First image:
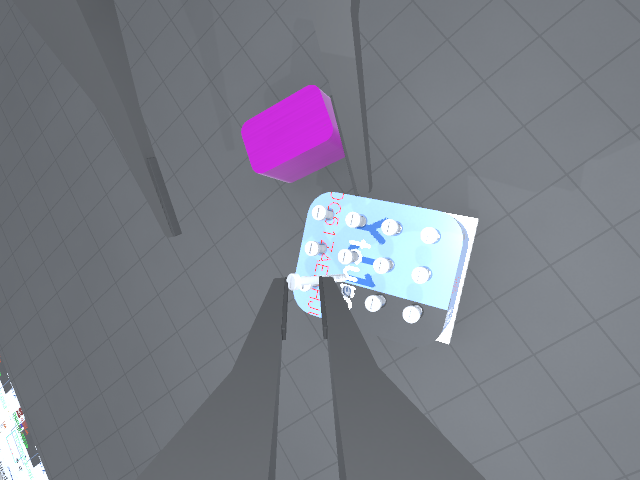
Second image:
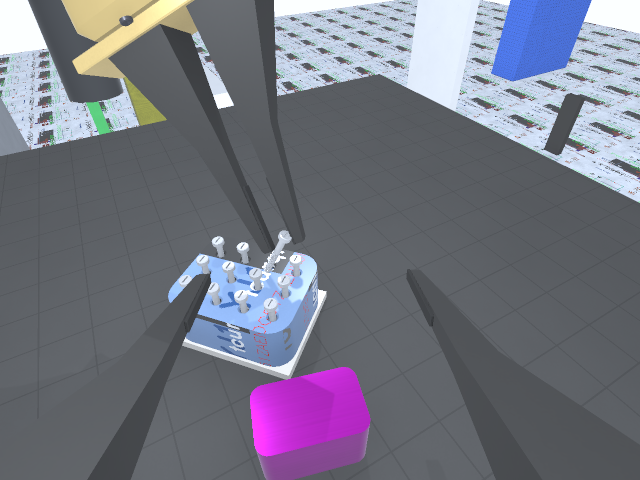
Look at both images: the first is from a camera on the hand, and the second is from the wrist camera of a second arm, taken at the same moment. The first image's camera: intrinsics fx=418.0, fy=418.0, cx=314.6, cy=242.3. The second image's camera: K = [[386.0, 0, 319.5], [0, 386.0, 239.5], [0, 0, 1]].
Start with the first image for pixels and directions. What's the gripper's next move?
Swing the gripped bolt's tail end 5 degrees down in the image and 25 degrees closer to the camera, pivoting on its tip. Move the gripped bolt 5.1 mm down in the image and 1.6 mm farther from the camera. Then slide it straight in.
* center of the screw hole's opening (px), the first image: [345, 291]
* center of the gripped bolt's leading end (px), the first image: [344, 277]
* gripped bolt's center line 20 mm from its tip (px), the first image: [302, 281]
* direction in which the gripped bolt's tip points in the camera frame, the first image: [0.76, -0.01, 0.64]
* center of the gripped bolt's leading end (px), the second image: [267, 270]
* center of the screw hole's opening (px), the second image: [270, 265]
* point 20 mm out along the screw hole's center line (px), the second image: [266, 234]
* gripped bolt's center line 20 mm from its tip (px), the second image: [282, 242]
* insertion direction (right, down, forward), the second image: [0.02, 0.75, 0.66]
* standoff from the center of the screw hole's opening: 2.2 mm
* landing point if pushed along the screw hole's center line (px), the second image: [267, 273]
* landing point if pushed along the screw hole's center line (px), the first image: [346, 277]

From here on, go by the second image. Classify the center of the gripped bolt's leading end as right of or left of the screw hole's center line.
left

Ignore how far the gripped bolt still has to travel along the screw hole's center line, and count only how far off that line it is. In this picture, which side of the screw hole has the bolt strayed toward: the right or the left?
It has strayed toward the left.

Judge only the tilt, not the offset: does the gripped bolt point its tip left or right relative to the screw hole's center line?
left
